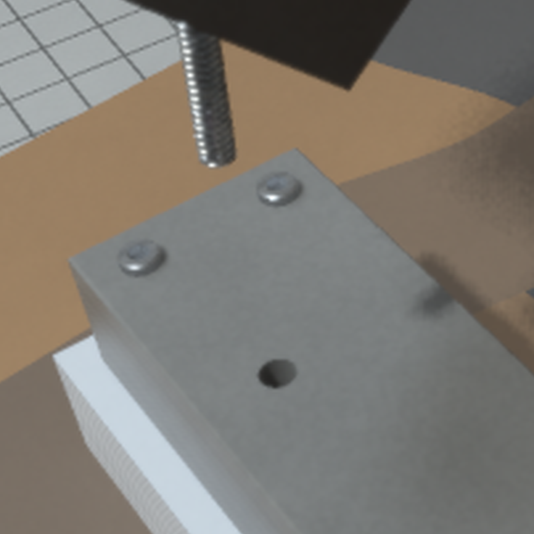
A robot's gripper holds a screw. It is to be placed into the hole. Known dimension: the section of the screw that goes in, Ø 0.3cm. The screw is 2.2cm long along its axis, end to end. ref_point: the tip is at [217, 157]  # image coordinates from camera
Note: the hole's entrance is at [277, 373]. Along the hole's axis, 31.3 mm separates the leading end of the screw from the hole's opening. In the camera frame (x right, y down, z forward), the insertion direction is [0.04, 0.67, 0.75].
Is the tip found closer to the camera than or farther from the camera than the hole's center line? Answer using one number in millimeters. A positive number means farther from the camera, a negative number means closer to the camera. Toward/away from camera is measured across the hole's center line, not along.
-6.4

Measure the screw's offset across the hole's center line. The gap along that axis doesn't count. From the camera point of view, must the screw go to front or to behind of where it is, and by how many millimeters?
To behind, 6.4 mm

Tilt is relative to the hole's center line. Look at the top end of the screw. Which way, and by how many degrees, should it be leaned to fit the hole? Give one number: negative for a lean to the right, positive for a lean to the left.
+3°

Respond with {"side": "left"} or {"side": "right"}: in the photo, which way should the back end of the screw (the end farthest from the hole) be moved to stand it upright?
{"side": "left"}

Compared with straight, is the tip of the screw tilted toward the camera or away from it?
The tip is tilted 5° toward the camera.

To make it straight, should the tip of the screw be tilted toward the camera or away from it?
The tip should be tilted 5° away from the camera.
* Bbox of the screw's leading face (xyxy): [197, 146, 237, 169]
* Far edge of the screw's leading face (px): [215, 146]
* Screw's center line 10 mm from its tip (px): [199, 39]
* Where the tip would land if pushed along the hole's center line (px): [280, 426]
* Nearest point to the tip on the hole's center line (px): [217, 104]
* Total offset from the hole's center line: 6.4 mm
